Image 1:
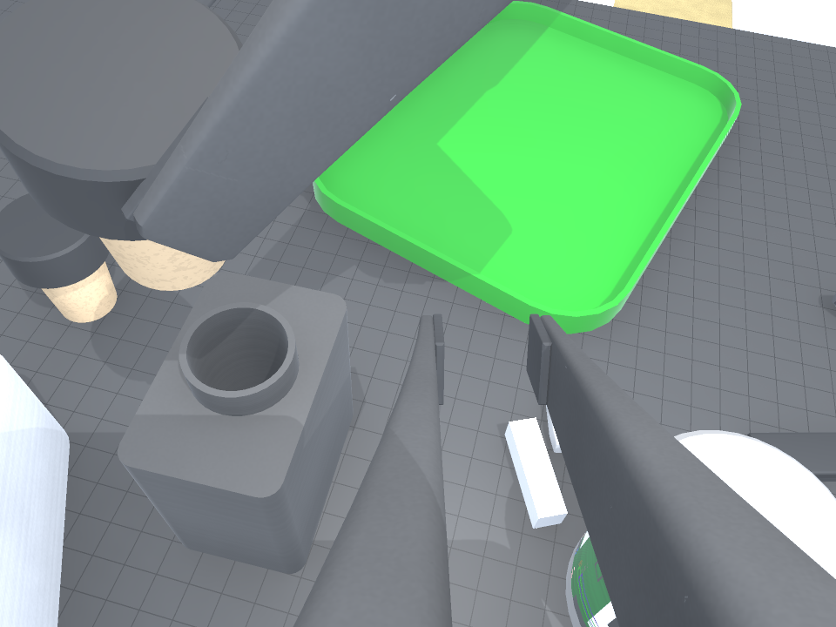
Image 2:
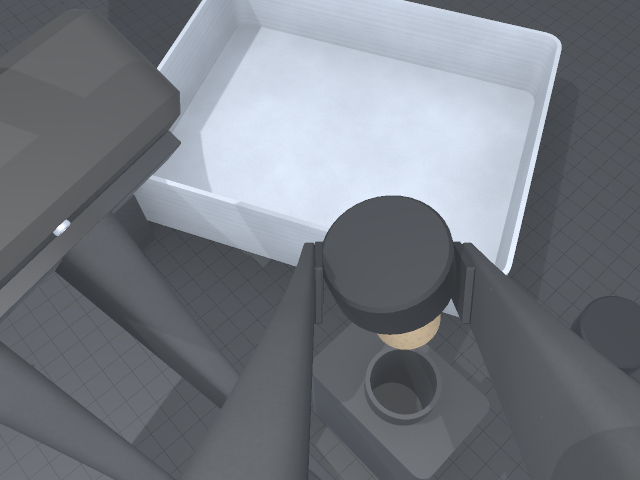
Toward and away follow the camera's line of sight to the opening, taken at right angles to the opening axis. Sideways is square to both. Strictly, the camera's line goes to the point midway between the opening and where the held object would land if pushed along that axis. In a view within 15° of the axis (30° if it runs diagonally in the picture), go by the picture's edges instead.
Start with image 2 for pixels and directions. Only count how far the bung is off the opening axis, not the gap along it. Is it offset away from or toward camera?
Away

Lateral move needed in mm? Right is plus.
5.2 mm

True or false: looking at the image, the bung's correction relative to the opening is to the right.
True

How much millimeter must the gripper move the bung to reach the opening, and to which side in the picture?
5.2 mm to the right

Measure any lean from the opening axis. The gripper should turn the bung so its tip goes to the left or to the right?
So the tip goes to the left.
